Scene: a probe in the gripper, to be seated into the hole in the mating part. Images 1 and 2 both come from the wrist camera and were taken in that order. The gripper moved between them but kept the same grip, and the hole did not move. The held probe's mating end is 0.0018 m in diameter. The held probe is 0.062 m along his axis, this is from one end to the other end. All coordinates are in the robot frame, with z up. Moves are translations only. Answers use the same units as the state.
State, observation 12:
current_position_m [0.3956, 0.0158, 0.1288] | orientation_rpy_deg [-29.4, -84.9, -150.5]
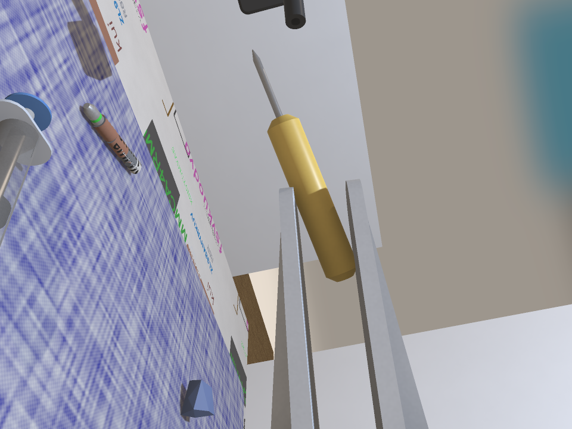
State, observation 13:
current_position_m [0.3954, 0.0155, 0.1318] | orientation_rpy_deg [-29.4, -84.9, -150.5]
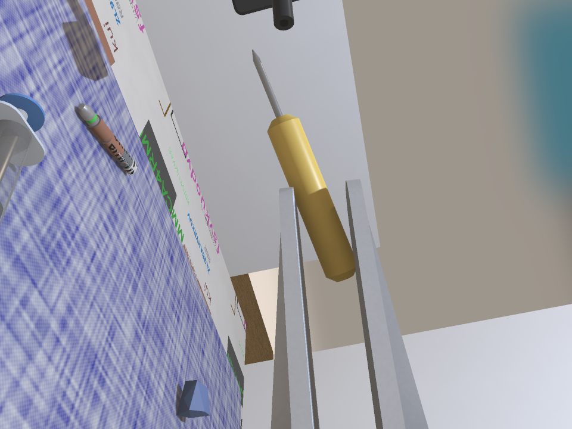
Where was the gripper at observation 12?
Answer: [0.3956, 0.0158, 0.1288]
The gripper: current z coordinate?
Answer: 0.1318 m
